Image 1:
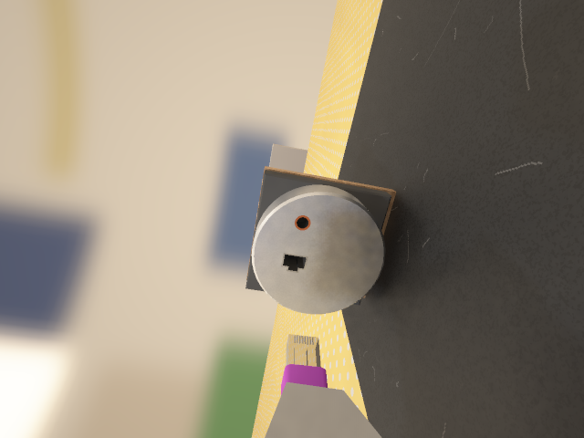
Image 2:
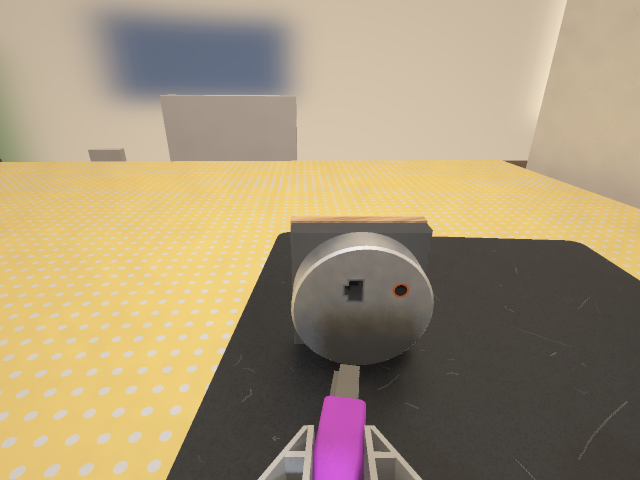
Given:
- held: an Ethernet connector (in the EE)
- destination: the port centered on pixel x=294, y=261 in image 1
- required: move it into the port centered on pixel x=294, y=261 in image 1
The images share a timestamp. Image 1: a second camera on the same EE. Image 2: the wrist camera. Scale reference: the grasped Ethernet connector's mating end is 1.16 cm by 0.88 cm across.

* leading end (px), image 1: (302, 340)
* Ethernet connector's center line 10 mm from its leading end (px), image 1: (302, 363)
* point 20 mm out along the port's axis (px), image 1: (296, 279)
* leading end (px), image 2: (349, 377)
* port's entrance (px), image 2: (355, 290)
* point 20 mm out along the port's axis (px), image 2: (360, 314)
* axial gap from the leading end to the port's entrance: 53.3 mm
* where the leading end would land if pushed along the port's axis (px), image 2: (339, 295)
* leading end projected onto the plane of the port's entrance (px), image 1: (296, 274)
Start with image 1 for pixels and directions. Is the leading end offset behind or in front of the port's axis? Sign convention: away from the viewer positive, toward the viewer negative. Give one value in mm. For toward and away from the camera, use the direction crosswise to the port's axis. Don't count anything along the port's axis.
8.2
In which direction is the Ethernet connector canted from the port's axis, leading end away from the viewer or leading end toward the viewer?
toward
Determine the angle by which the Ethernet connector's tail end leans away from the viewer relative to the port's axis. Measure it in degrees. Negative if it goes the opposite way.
10.6
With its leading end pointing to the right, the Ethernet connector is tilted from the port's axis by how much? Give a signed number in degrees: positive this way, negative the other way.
2.8
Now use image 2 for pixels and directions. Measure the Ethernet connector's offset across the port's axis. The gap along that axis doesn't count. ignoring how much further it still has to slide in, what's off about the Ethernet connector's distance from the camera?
it's too far
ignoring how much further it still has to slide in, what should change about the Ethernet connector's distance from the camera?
make it closer
